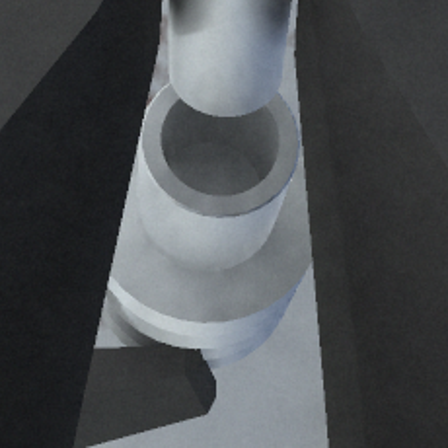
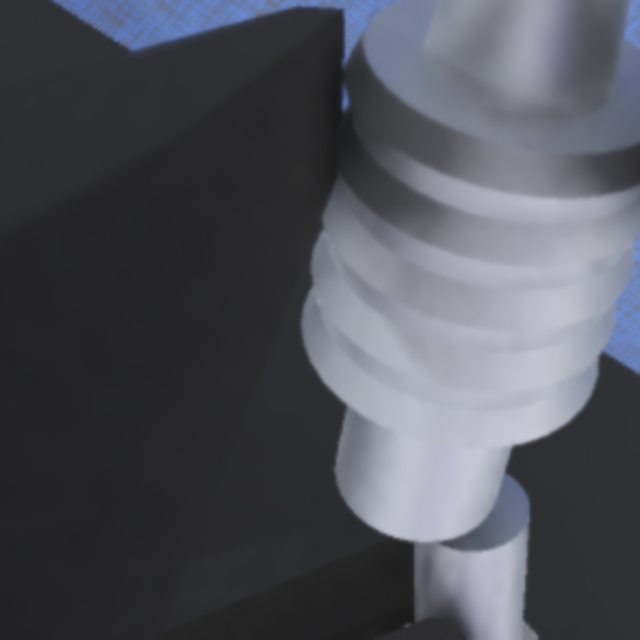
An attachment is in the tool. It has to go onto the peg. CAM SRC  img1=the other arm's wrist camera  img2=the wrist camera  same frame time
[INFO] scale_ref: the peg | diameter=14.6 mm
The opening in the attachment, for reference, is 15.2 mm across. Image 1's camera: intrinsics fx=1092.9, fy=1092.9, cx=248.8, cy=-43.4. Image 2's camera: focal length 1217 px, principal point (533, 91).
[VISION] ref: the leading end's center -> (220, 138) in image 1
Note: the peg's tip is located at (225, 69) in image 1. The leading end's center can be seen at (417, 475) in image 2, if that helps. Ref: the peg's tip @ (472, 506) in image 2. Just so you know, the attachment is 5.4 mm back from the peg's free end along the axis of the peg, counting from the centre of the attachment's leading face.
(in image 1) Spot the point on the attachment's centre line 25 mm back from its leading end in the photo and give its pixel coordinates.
(206, 204)
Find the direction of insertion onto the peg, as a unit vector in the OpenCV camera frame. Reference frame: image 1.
[0.05, -0.67, -0.74]
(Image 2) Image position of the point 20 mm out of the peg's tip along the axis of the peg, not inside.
(476, 382)
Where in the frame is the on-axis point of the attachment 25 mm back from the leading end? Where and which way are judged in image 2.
(455, 323)
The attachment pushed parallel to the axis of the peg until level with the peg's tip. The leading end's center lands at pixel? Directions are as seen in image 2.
(417, 507)
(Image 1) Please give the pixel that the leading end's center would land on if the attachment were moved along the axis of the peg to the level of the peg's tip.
(221, 114)
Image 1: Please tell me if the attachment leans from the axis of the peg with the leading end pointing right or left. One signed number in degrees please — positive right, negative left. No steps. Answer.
3
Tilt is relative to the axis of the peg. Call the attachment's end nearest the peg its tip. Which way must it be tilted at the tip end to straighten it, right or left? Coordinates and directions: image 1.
left
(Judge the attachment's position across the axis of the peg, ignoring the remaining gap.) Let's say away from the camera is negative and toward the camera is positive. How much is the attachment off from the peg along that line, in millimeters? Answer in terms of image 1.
+7.0 mm
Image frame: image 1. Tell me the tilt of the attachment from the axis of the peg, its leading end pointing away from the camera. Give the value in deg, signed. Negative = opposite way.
-10
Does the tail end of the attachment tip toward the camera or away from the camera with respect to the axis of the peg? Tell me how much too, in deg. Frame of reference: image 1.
away, 10°
